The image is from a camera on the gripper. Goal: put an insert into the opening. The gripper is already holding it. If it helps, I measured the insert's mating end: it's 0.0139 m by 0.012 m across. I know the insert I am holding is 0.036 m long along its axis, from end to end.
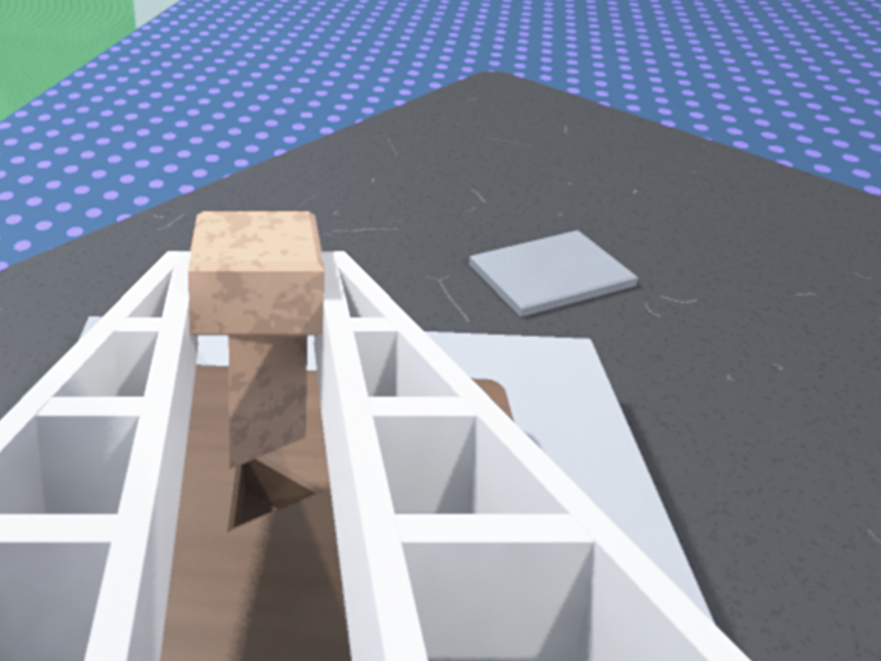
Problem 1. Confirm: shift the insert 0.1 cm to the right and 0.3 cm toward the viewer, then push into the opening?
Not yet. That move goes the wrong way. Tilt the insert's rear end 9° toward the viewer, pivoting on its tip. Turn it 5° clockwise, as seen from its rear end. Shift the insert 0.1 cm to the right and 0.3 cm away from the viewer. Then push it straight in.
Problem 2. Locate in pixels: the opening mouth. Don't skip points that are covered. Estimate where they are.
(263, 486)
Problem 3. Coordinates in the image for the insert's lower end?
(256, 441)
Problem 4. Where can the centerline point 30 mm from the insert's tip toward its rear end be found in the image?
(256, 274)
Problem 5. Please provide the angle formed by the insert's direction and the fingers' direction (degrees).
90°
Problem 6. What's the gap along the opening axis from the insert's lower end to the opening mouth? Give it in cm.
1.4 cm
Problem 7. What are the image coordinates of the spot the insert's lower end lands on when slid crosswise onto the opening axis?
(262, 427)
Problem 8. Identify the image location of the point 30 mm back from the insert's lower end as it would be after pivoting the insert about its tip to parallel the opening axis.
(251, 293)
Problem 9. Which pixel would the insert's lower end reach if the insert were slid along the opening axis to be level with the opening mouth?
(257, 501)
